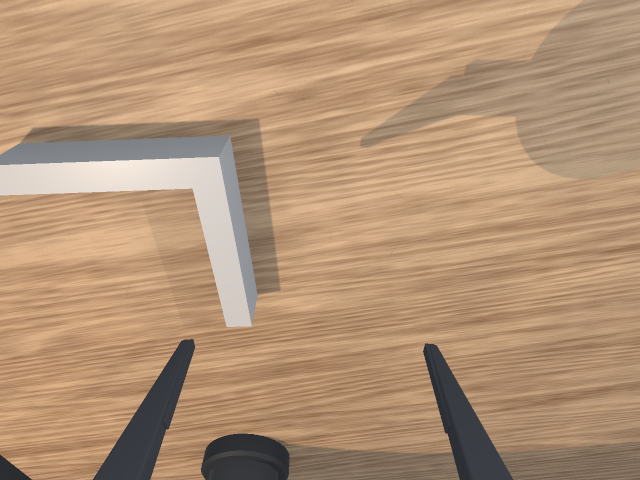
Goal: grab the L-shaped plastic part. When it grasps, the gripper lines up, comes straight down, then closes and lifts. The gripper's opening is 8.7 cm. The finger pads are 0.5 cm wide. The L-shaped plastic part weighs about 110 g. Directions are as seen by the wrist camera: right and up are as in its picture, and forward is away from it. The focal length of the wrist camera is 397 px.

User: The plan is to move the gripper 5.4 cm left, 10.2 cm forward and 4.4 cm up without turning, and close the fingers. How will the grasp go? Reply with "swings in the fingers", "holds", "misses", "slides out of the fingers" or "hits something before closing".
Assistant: holds

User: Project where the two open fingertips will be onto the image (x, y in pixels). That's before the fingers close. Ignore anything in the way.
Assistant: (159, 231) and (297, 234)

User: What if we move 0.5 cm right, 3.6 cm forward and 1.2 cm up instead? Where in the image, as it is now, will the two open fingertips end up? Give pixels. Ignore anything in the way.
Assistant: (229, 297) and (414, 300)

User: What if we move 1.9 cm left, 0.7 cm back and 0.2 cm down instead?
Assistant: (136, 354) and (377, 358)
